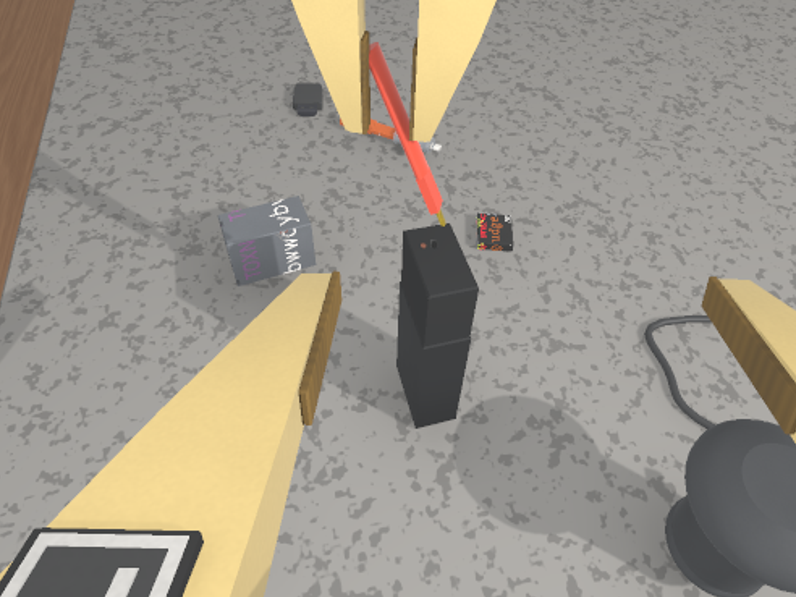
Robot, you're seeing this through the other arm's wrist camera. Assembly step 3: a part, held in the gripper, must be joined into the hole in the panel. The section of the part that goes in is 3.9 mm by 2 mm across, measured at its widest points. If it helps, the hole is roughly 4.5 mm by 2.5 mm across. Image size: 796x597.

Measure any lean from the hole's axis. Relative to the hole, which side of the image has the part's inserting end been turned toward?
Right

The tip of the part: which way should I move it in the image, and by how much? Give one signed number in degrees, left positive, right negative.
25.1°

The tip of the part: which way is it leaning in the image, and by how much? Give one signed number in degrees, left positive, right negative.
-25.1°

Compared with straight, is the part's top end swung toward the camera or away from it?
The top end is swung away from the camera.

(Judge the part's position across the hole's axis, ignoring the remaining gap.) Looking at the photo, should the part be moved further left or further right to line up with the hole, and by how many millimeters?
Further left, 2.7 mm

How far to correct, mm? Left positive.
2.7 mm
